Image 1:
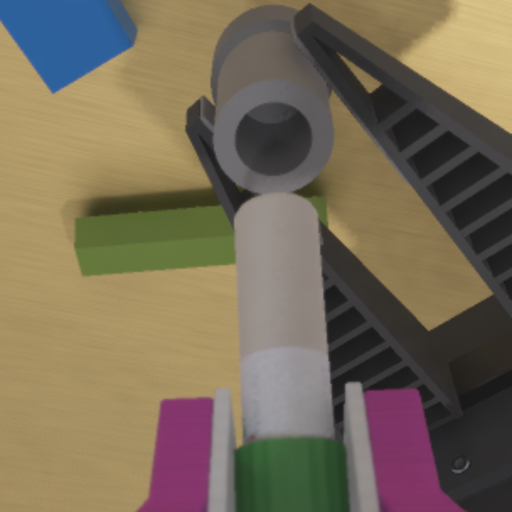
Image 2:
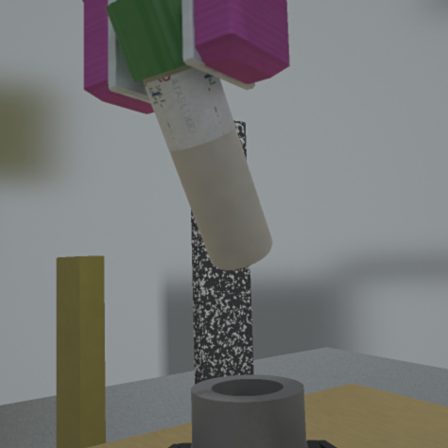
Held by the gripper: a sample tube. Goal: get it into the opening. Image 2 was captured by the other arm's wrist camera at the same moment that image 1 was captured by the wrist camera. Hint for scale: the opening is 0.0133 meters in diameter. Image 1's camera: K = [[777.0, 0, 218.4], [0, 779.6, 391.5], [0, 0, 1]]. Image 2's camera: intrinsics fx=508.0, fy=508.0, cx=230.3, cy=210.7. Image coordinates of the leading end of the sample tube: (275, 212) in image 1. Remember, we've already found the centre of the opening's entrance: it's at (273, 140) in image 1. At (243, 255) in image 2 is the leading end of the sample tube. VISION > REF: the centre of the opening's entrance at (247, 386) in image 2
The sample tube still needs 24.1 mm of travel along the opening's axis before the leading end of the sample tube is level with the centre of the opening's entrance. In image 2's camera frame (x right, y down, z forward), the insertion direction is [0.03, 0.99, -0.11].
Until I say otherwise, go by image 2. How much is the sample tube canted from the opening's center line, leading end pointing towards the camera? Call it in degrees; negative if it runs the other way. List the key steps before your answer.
If it were straight, the sample tube would be seen about 91° from end-on
It's seen about 67° from end-on
Its tail end leans 91 - 67 = 24° nearer to the camera, so its leading end points further from the camera
=> -24
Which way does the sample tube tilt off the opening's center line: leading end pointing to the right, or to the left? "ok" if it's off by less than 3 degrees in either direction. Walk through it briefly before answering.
Leading end at (243, 255)
30 mm back along its center line: (189, 101)
If it were straight, that would be at (238, 100)
The difference has a component of 45.4 px to the left
At about 5.46 px/mm, that's 45.4 / 5.46 = 8.3 mm
Its tail end leans asin(8.3 / 30) = 16° that way, so its leading end points to the right
=> right
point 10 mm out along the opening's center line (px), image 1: (274, 168)
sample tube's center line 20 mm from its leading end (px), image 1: (282, 339)
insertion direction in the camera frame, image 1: [0.04, -0.69, 0.73]
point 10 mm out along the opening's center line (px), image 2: (245, 331)
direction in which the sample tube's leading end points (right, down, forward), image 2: [0.31, 0.90, 0.31]
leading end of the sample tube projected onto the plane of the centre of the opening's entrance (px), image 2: (247, 386)
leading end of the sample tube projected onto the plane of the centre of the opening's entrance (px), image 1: (272, 139)
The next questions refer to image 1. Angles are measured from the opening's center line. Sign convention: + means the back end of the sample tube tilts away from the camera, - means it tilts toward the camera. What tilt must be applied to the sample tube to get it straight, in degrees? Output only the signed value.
-29
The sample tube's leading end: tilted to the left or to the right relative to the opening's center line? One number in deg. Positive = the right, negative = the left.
-1
